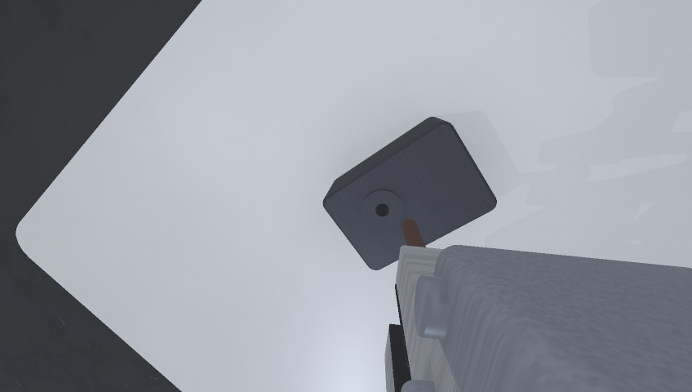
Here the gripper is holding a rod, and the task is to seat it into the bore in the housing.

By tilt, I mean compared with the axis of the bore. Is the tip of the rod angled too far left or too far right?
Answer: Too far left
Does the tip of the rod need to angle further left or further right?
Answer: Further right
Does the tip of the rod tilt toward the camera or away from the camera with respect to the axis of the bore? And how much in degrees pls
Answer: away, 1°
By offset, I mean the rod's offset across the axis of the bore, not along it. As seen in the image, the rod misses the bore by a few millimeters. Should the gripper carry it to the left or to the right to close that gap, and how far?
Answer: To the left, 9.5 mm
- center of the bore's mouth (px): (382, 210)
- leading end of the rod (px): (409, 226)
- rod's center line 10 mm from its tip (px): (413, 238)
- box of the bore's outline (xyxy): [375, 203, 389, 216]
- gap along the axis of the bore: 14.4 mm
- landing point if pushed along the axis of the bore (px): (406, 211)
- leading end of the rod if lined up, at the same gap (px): (382, 224)
